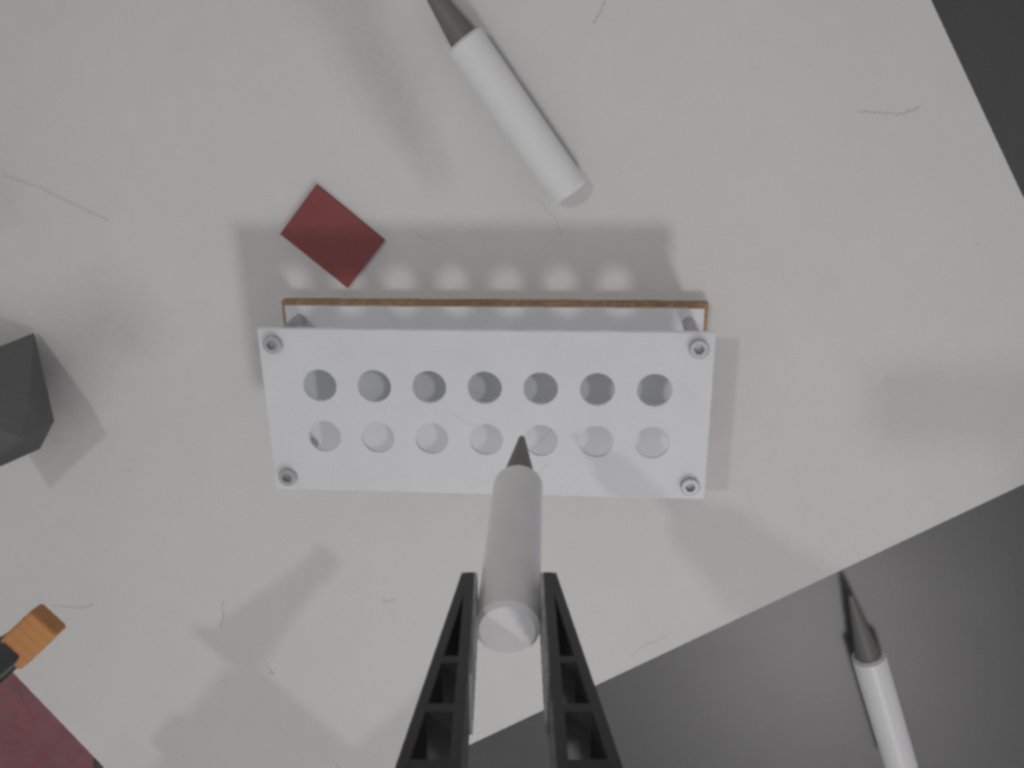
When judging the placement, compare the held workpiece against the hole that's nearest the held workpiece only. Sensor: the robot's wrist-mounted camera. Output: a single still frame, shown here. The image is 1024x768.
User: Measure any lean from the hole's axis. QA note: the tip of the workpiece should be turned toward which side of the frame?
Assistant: Right

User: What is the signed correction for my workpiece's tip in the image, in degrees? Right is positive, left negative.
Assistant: 2.3°

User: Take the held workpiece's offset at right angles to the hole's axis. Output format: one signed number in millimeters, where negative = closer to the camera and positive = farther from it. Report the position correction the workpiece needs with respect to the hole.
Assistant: -1.7

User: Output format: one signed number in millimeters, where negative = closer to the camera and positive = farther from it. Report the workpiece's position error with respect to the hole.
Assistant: 1.7

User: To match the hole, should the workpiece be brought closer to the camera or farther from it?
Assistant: Closer

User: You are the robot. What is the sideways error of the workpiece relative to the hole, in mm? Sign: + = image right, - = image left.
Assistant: -3.6 mm

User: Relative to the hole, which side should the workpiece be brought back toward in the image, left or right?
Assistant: Right
